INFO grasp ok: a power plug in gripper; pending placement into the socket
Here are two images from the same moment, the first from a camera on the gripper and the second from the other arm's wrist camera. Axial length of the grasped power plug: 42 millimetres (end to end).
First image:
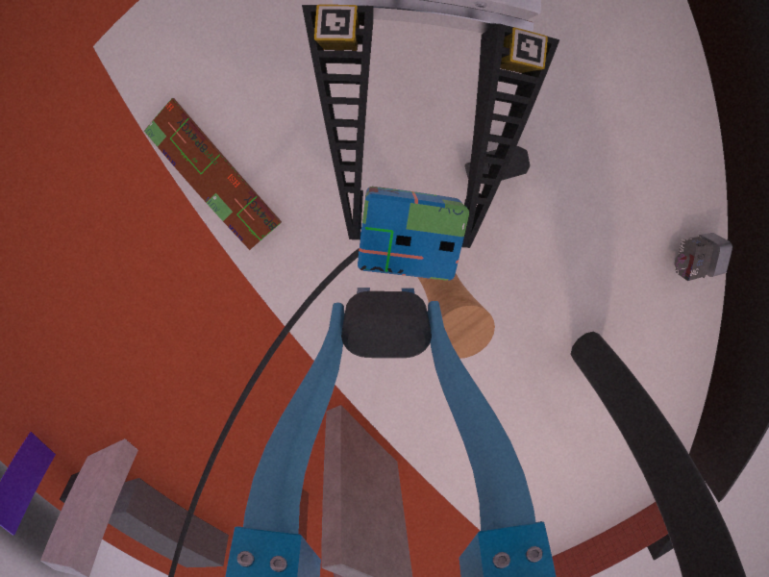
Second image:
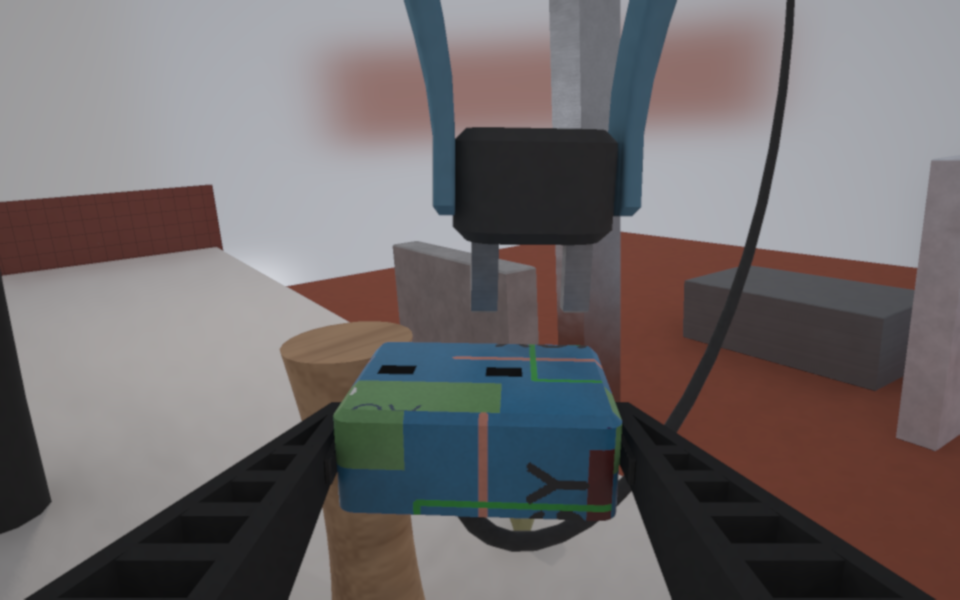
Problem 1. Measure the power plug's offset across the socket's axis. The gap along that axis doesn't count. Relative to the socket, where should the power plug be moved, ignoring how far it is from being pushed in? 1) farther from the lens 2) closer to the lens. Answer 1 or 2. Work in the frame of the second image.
2
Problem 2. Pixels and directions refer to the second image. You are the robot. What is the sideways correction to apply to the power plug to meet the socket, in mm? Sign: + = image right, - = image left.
-17.4 mm
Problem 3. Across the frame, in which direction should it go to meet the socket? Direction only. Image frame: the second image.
left
